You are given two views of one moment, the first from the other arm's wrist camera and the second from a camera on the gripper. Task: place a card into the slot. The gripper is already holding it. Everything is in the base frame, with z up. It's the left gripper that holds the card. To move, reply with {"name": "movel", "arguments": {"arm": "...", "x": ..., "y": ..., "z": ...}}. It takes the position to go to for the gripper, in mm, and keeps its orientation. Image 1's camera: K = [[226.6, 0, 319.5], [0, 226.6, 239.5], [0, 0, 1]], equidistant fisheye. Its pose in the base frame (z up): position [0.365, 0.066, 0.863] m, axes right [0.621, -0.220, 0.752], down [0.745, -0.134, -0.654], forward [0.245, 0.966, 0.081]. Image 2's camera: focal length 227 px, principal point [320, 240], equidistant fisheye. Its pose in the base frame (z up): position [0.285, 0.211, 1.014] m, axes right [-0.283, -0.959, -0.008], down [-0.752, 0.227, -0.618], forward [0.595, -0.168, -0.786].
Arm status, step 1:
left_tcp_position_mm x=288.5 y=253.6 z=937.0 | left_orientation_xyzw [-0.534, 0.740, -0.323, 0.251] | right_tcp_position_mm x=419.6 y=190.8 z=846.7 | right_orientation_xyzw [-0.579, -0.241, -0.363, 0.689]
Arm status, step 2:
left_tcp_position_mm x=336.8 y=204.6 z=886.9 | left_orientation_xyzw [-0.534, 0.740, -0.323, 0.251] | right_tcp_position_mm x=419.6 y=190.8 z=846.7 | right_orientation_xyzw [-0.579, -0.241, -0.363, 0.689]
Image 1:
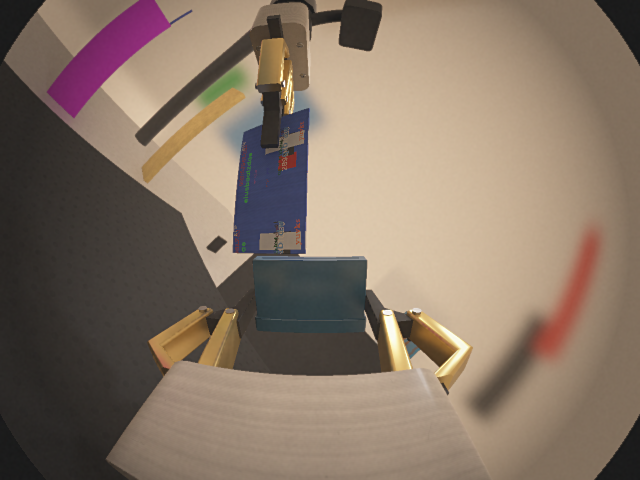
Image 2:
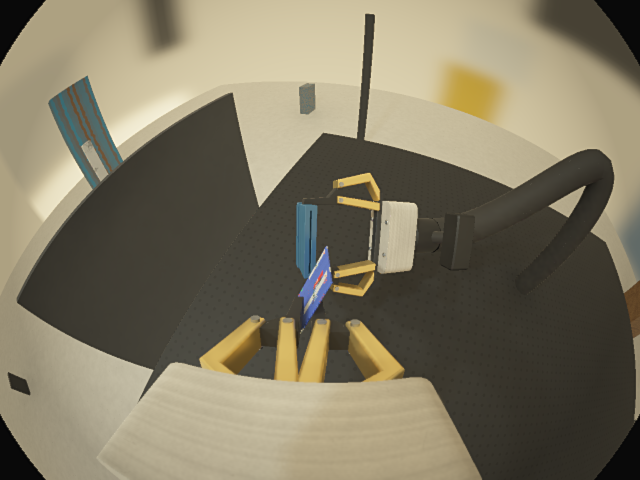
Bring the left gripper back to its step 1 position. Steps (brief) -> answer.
Now at x=336.8 y=204.6 z=886.9
Move by x=-48.3 y=49.0 z=50.1
x: 336.8 - 48.3 = 288.5
y: 204.6 + 49.0 = 253.6
z: 886.9 + 50.1 = 937.0
Answer: {"name": "movel", "arguments": {"arm": "left", "x": 288.5, "y": 253.6, "z": 937.0}}
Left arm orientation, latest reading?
[-0.534, 0.740, -0.323, 0.251]
